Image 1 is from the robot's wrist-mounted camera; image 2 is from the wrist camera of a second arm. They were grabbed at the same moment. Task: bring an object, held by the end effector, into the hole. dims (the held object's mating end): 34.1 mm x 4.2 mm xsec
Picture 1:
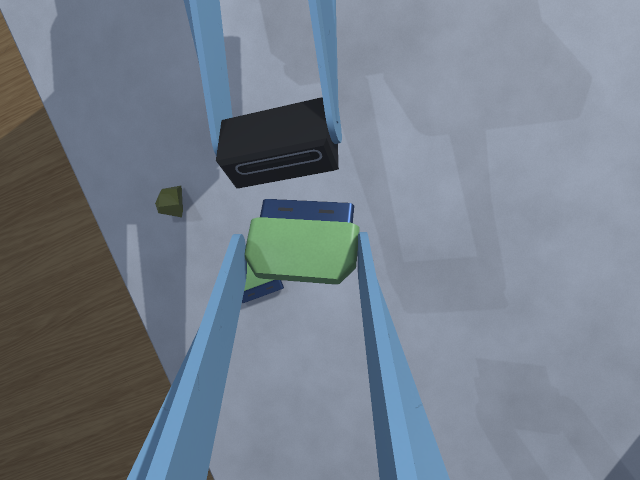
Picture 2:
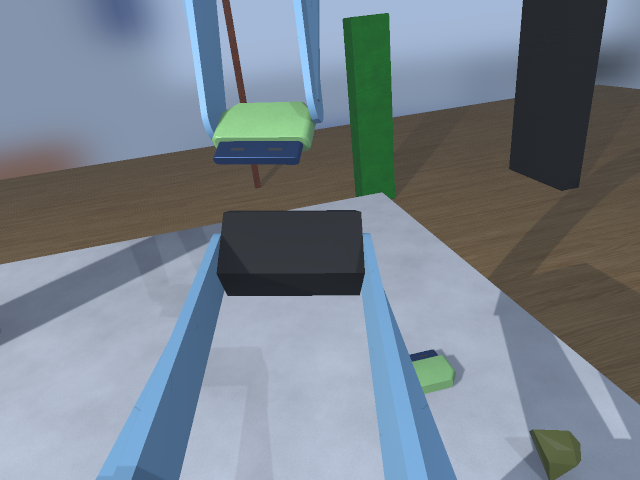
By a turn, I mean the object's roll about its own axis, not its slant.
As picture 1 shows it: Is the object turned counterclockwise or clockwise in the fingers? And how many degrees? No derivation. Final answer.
Counterclockwise, 6°
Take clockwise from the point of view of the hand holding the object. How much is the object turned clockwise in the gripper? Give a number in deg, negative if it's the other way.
-6
